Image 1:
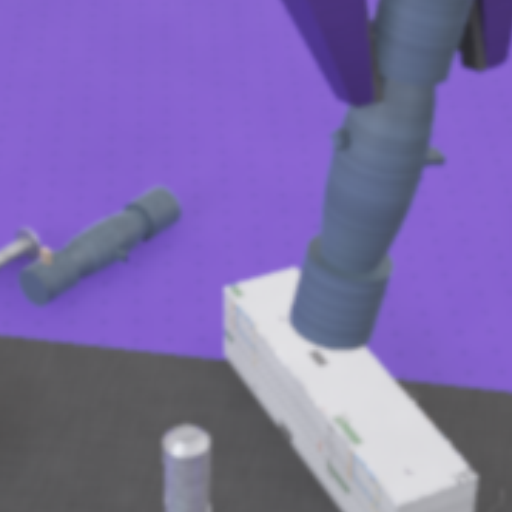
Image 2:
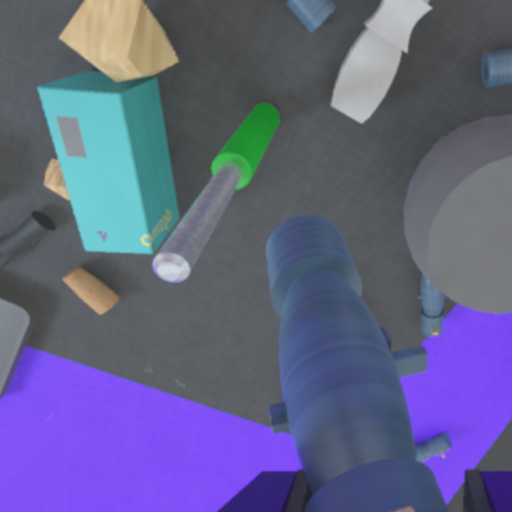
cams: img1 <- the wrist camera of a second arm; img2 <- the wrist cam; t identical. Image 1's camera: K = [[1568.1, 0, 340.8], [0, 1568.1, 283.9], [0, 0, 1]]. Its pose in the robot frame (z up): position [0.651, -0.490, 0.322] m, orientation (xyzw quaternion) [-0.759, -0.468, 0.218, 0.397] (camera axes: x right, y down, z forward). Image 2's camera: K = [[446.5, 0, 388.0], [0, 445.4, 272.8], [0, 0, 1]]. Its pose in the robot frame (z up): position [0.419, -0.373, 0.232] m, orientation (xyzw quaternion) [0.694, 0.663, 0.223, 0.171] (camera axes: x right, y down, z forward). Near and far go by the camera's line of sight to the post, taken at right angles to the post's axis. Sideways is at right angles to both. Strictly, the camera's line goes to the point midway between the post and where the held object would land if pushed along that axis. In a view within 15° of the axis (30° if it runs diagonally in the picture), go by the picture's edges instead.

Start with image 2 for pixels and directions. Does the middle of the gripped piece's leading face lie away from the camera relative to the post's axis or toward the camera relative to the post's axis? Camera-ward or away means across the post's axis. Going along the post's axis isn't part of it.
Toward
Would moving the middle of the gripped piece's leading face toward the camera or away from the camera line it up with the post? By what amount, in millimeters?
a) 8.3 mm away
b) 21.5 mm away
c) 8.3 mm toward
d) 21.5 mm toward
b
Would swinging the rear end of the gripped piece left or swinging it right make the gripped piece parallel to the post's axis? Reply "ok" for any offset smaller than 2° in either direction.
Left
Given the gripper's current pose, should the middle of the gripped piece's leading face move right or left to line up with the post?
Left
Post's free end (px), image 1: [186, 434]
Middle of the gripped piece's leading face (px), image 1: [330, 326]
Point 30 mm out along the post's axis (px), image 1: [182, 289]
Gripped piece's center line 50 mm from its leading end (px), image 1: [403, 73]
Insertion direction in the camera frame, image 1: [-0.04, 0.81, 0.59]
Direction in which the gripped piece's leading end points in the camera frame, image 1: [-0.24, 0.81, 0.53]
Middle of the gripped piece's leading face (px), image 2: [306, 249]
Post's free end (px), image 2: [169, 271]
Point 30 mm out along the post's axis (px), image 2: [105, 371]
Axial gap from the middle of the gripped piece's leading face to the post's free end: 7.6 mm
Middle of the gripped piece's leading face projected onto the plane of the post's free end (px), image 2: [309, 231]
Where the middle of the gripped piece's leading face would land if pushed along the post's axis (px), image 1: [328, 360]
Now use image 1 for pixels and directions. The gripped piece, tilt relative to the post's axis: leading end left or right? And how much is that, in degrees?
Left, 11°
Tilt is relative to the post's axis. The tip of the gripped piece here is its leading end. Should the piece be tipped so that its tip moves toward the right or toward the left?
Its tip should move toward the right.
